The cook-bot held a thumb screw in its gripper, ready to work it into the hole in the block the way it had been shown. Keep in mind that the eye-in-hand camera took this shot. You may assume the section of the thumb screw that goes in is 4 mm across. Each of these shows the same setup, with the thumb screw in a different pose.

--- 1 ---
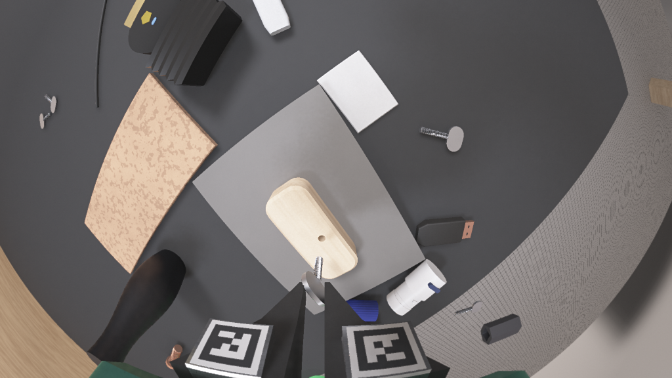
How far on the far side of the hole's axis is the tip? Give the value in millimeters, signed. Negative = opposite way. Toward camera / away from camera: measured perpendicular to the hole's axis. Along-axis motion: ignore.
+3

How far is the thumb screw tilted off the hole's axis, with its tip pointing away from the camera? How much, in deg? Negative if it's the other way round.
+7

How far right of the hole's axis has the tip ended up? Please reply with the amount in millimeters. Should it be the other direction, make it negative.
-1
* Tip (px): (319, 259)
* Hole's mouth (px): (321, 238)

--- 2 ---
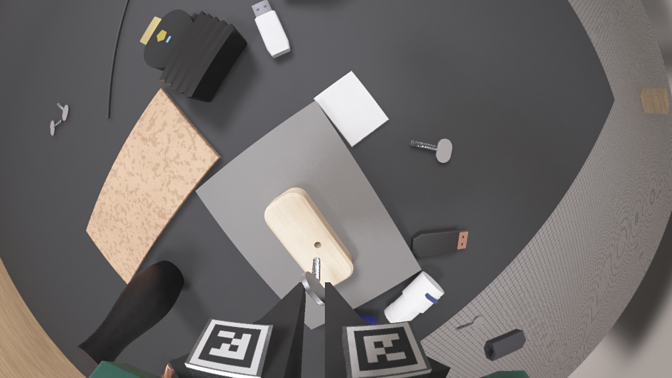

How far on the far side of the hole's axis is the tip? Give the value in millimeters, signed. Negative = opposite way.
0

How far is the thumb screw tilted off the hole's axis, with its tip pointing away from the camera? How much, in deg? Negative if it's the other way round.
0

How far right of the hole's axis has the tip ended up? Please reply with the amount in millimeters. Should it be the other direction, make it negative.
0
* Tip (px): (316, 260)
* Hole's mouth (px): (317, 245)

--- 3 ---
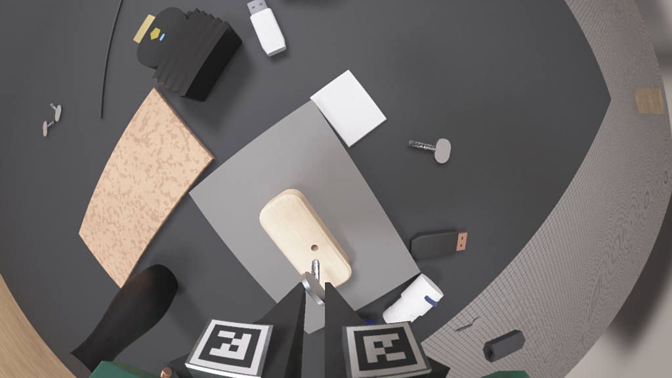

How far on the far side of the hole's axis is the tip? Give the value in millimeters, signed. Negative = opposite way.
+1

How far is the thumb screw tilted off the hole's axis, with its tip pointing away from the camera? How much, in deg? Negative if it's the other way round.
+2

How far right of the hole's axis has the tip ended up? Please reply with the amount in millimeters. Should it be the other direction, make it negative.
+1
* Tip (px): (315, 262)
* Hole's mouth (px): (314, 248)

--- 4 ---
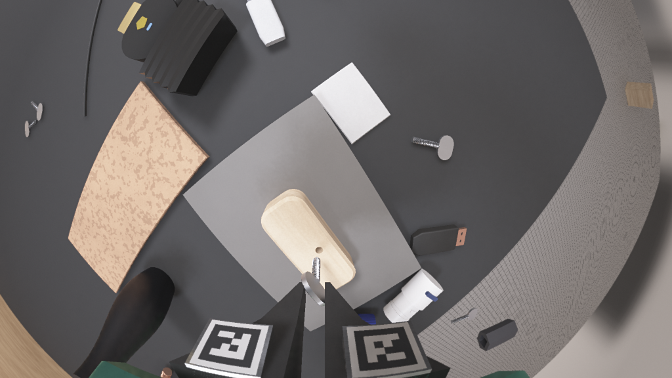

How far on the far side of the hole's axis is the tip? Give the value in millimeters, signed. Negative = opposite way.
0

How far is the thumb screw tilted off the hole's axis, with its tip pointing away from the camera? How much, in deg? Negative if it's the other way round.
+4

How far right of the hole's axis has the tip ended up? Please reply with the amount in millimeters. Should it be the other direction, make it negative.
-2
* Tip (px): (316, 260)
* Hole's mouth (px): (319, 250)

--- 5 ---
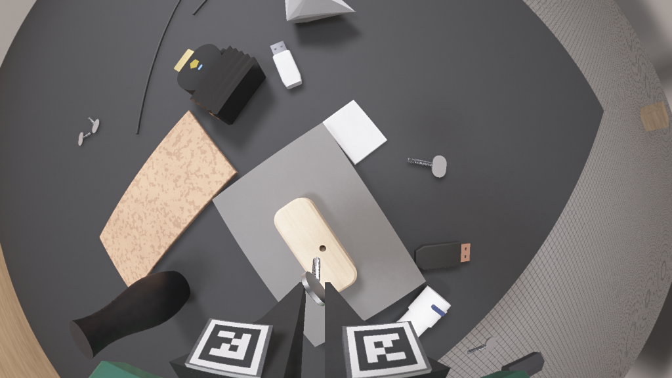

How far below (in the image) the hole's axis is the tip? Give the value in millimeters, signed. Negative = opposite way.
+1

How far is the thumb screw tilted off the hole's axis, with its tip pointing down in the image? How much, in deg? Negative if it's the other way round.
-14

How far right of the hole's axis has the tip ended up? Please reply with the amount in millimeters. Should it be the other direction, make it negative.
-1
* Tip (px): (316, 260)
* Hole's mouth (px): (322, 248)

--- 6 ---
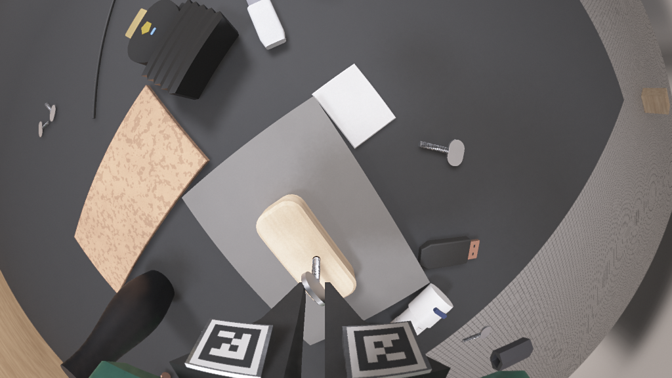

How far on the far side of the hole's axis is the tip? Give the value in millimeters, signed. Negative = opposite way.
0

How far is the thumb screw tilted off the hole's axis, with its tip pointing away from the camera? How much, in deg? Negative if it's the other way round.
0

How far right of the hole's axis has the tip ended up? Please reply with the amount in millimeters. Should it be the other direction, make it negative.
0
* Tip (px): (316, 260)
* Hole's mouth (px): (316, 259)
